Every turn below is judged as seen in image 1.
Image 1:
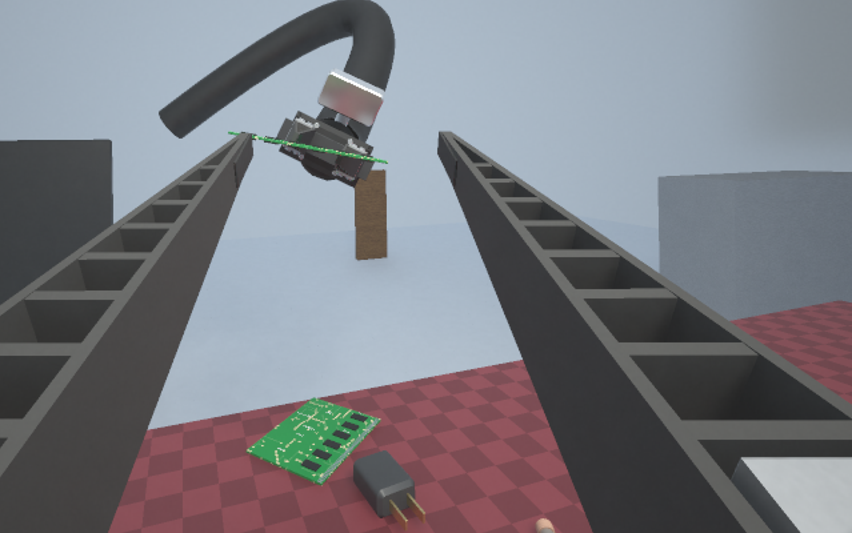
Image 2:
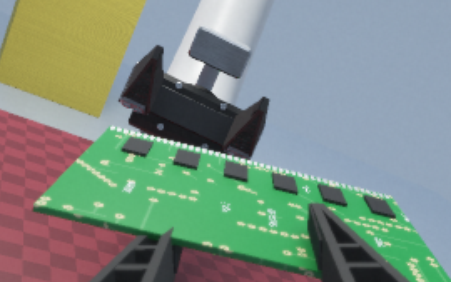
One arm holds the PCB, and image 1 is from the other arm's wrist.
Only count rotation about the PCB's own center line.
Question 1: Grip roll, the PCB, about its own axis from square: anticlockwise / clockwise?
anticlockwise

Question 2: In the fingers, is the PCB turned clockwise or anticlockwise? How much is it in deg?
15° anticlockwise
